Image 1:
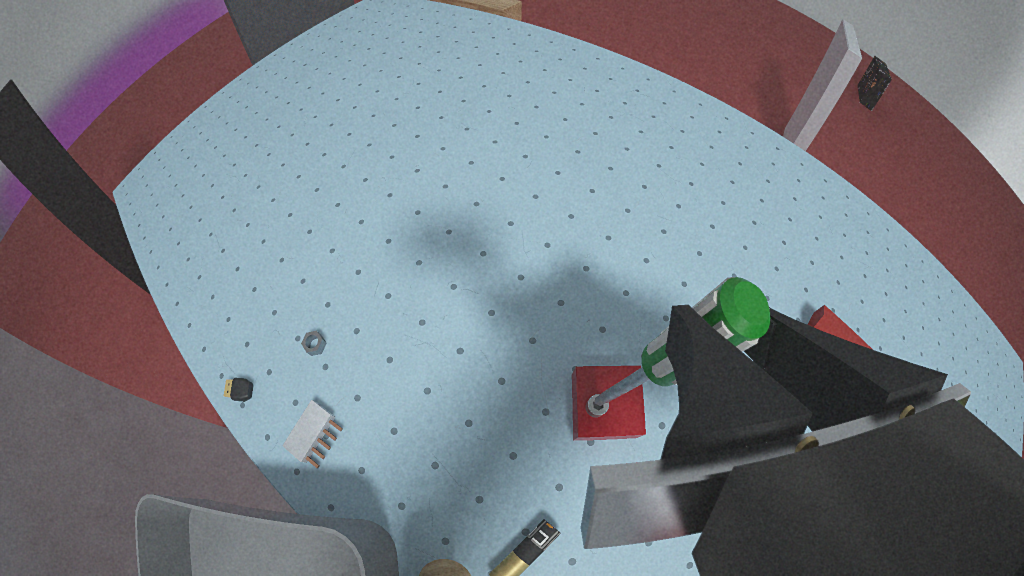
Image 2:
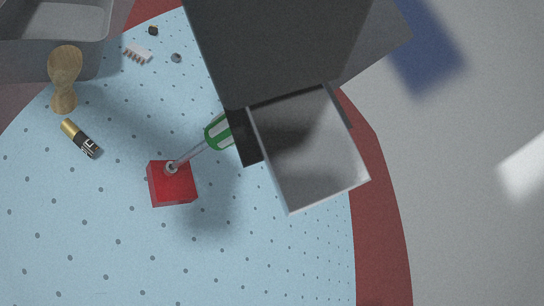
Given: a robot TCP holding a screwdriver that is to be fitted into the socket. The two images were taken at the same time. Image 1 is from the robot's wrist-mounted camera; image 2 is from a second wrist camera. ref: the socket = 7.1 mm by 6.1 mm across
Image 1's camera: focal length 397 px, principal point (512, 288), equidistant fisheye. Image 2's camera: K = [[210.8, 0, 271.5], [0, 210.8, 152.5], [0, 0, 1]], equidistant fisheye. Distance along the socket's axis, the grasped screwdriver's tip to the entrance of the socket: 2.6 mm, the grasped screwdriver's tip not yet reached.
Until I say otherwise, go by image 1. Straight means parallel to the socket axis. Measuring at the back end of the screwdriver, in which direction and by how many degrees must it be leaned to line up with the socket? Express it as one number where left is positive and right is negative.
+8.8°
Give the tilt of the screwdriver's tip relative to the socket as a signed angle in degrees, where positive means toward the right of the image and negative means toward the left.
-8.8°
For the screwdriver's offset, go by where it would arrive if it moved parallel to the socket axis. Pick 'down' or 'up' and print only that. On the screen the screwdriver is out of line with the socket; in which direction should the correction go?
down
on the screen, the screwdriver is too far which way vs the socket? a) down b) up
b
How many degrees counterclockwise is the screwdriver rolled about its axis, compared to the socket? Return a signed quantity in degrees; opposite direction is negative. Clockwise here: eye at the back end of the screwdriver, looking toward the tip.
1.7
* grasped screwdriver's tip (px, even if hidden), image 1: (599, 400)
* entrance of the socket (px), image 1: (598, 404)
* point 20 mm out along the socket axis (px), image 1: (605, 397)
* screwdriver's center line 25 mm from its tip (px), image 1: (615, 391)
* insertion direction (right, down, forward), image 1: [0.01, 0.46, 0.89]
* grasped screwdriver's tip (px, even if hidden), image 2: (174, 165)
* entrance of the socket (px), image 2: (171, 166)
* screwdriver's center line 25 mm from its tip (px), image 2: (184, 158)
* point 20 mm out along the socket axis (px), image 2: (179, 157)
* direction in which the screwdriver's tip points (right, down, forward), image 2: [-0.73, 0.30, 0.62]
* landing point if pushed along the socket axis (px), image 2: (173, 166)
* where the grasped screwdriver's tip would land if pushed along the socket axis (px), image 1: (598, 401)
